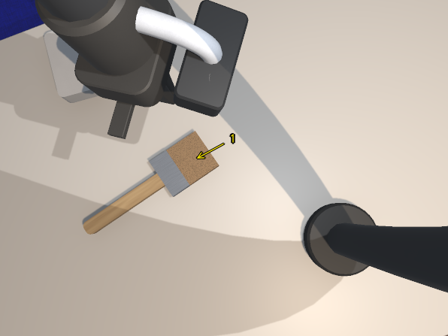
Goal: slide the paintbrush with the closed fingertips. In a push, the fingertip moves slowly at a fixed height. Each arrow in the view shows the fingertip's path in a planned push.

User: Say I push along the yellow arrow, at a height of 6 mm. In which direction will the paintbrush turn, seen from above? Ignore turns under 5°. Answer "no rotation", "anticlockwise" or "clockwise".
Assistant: no rotation

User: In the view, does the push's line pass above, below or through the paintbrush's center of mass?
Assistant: Through it

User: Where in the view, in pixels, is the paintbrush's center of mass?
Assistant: (161, 179)

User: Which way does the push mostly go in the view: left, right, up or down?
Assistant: left

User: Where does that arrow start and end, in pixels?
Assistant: From (223, 143) to (197, 157)
